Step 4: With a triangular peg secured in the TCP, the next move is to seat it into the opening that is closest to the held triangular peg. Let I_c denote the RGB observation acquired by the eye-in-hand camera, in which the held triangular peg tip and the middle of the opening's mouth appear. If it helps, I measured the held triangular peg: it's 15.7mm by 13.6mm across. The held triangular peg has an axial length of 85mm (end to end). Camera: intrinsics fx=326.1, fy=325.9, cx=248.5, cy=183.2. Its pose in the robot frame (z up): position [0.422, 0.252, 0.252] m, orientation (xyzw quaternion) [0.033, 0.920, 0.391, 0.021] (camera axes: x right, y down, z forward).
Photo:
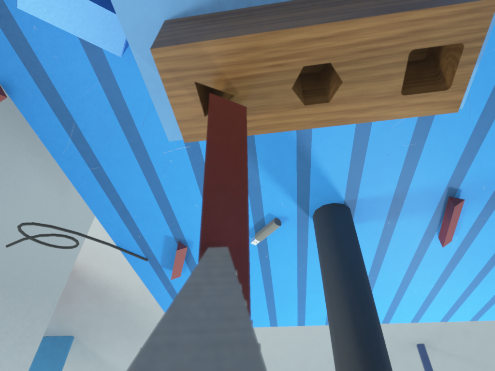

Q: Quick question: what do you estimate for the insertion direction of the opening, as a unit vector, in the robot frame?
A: [0.00, 0.00, -1.00]
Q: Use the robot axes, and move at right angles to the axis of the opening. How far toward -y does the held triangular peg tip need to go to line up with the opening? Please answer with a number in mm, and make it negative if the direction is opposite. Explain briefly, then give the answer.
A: Move to the right ≈ -5.2 mm, along [-0.96, 0.27, 0.00]
Move away from the viewer ≈ -1.3 mm, along [0.27, 0.96, 0.00]
y: -5.2 × 0.27 + -1.3 × 0.96 = -2.7 mm
Answer: +2.7
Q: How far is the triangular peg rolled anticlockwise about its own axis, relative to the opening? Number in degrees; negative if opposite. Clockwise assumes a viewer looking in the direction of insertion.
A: -7
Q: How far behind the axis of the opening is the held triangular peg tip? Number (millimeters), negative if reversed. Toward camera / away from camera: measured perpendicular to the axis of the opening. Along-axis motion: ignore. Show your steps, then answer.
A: Leading end at x=223, y=107, opening at x=211, y=98
Gap along the axis ≈ 2.8 mm
Pushed straight in, it lands at x=224, y=103
Its miss has a component of 2.9 px away from the viewer
Scale that way ≈ 2.19 px/mm
Offset = 2.9 / 2.19 = 1.3 mm
Answer: +1.3
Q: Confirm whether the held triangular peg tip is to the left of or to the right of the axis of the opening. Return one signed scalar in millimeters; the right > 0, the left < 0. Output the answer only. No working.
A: +5.2
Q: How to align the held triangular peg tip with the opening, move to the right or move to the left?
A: Left
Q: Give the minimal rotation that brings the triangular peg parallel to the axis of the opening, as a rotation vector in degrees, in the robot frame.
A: [12, 1, 0]
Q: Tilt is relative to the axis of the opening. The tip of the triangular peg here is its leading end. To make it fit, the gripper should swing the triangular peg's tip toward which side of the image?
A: Right
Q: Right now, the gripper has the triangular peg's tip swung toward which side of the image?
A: Left
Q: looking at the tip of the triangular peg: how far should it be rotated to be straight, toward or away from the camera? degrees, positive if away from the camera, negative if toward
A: +11°
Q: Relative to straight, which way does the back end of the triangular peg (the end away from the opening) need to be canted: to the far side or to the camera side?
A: Camera side
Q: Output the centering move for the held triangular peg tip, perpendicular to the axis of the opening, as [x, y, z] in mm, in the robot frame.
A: [4.7, -2.7, 0.0]
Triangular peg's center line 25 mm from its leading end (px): x=221, y=158
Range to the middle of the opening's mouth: 13.3 cm
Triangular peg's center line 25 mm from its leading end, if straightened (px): x=218, y=148
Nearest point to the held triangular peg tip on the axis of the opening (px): x=210, y=102
